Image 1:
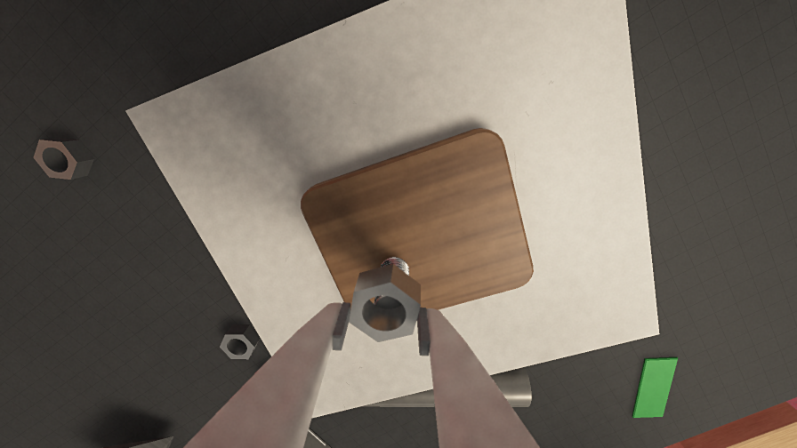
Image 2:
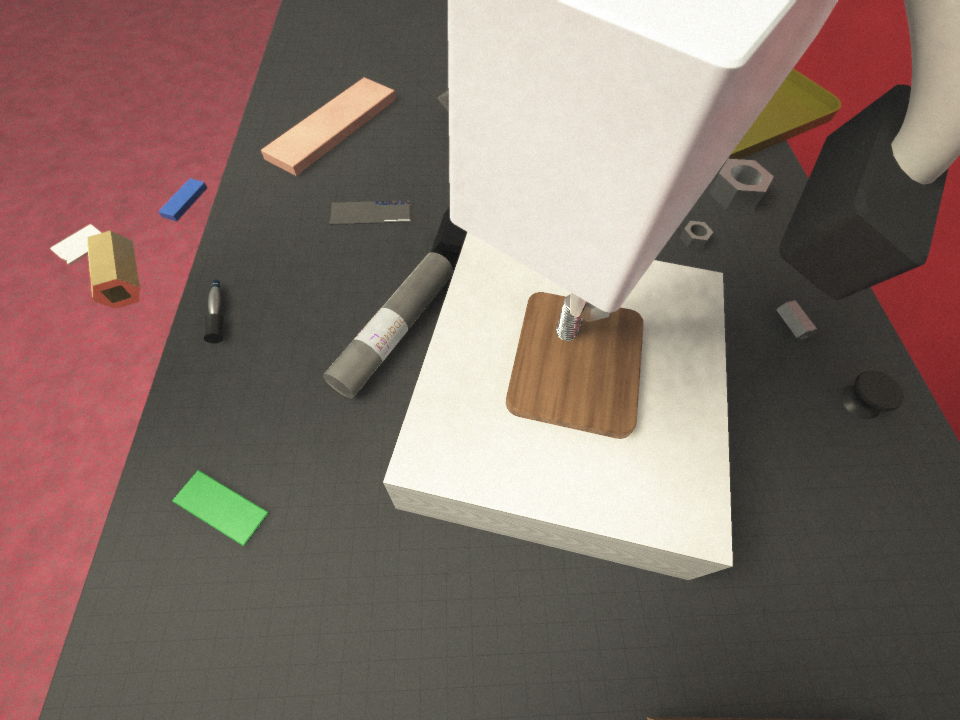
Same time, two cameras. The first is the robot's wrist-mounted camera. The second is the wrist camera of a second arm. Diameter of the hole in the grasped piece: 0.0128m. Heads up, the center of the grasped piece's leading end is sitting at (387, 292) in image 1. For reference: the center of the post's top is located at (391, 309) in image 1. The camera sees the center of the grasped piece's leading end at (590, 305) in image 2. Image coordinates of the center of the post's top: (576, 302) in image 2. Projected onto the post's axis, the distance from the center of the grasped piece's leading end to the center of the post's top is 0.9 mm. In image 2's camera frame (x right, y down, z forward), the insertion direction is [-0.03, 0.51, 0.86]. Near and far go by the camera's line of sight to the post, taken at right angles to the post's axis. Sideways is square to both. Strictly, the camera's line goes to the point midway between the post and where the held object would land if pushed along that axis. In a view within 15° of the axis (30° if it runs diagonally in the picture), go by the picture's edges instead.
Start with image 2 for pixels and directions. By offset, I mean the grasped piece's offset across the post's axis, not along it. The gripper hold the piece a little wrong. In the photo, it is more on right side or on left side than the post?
Right side
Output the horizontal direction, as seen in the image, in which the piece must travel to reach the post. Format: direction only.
left
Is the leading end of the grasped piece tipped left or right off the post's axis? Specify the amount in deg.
right, 3°
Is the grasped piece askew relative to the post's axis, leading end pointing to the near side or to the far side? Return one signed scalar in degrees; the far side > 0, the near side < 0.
-3
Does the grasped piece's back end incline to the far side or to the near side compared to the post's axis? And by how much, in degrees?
far side, 3°
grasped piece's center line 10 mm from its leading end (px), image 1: (384, 313)
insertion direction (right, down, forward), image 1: [0.03, -0.35, 0.94]
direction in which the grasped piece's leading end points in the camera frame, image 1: [0.06, -0.41, 0.91]
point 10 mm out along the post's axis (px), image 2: (580, 289)
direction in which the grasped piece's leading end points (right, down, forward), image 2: [0.01, 0.57, 0.82]
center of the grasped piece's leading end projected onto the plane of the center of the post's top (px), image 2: (589, 306)
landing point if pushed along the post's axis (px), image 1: (387, 291)
